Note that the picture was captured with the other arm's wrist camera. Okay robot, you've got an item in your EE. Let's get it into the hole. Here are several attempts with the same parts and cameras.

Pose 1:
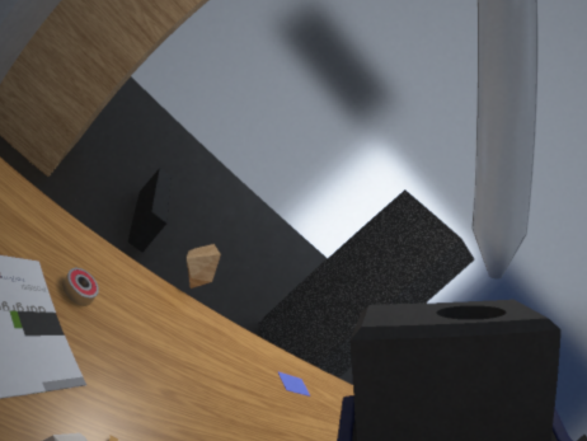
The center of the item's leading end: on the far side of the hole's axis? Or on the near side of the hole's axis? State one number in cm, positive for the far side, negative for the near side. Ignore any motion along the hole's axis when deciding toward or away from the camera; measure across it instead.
-0.1

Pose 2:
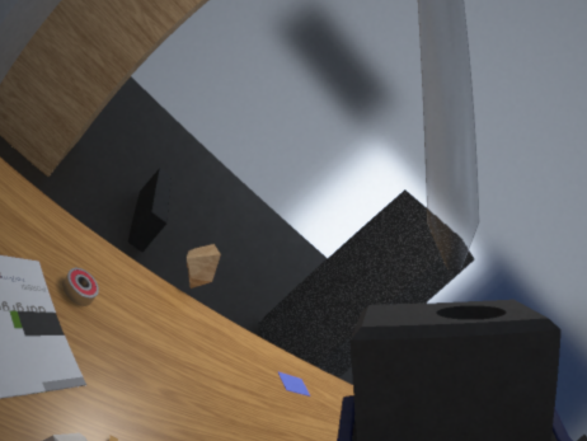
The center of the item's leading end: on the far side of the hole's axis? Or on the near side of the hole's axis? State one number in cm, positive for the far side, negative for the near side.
0.0

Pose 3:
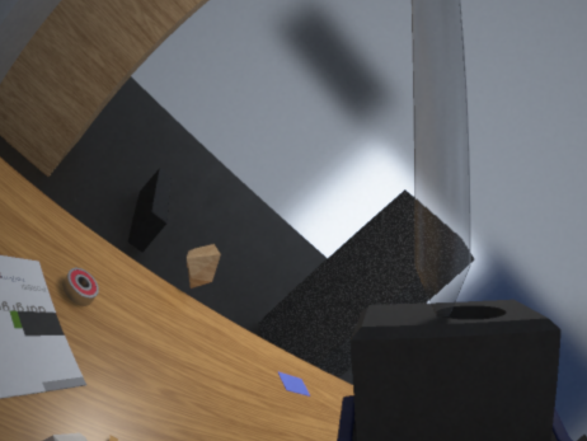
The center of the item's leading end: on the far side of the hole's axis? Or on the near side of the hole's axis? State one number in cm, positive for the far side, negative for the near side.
-0.5
